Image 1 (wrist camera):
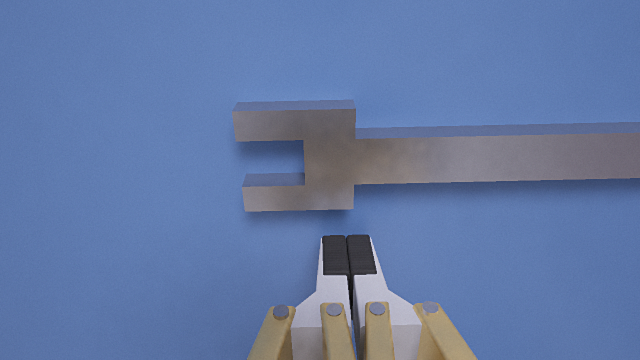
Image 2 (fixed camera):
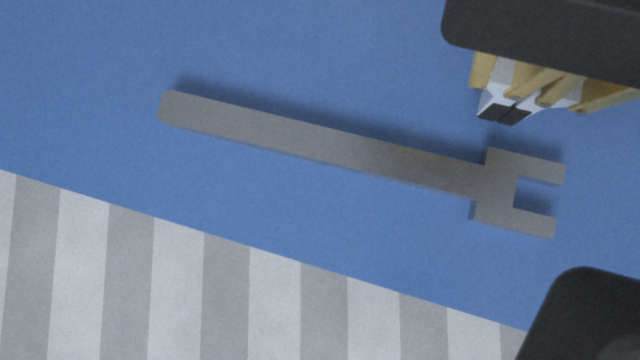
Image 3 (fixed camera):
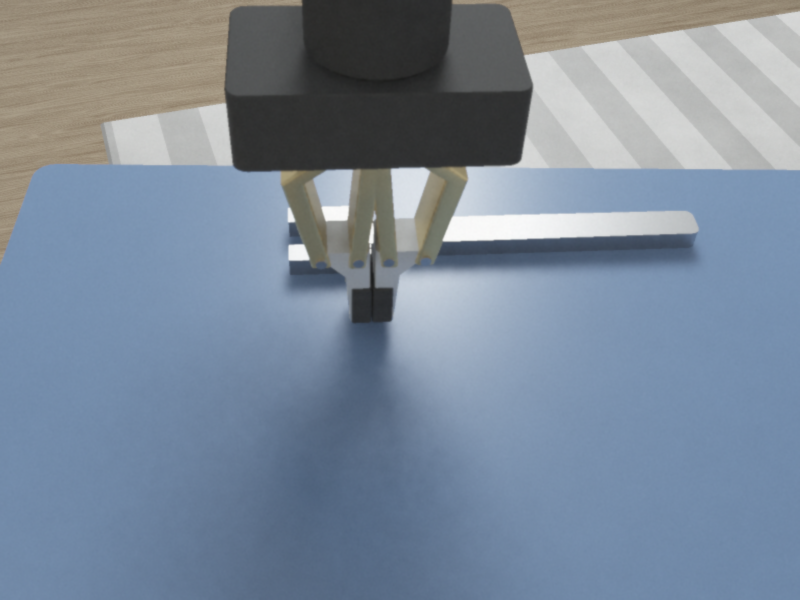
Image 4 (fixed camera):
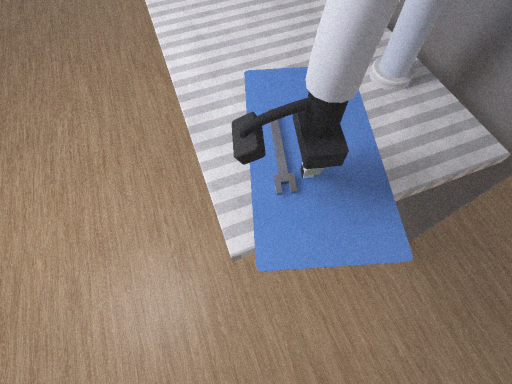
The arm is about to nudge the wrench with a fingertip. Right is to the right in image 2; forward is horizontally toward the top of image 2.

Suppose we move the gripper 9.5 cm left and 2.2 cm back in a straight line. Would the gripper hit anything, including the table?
Yes
